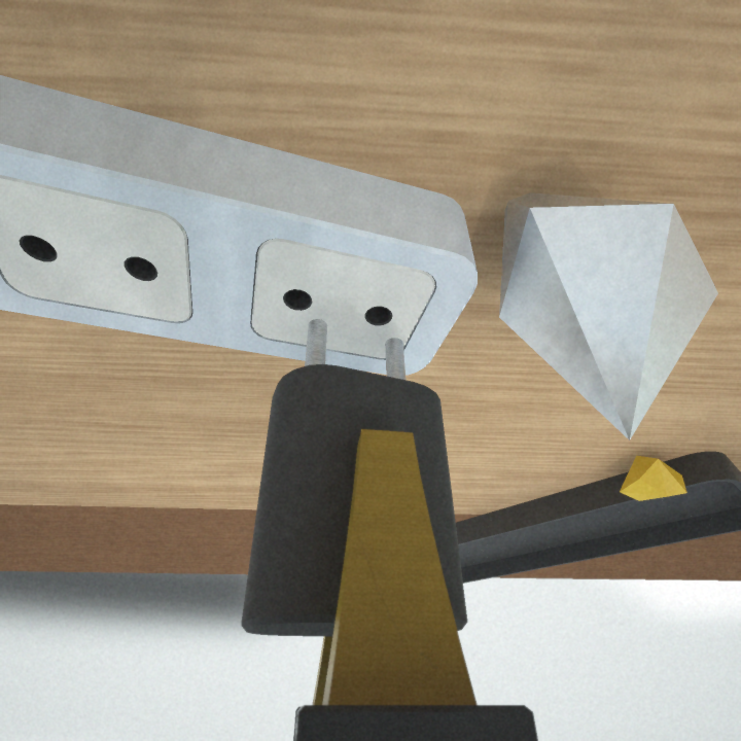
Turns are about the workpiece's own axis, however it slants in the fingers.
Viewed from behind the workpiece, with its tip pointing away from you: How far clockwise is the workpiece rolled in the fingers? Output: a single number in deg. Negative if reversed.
13
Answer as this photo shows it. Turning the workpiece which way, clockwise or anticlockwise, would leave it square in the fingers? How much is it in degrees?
anticlockwise, 13 deg
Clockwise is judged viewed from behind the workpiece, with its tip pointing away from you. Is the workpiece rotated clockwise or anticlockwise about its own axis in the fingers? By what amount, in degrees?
clockwise, 13 deg
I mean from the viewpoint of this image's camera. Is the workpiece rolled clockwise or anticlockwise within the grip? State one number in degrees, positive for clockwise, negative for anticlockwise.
13
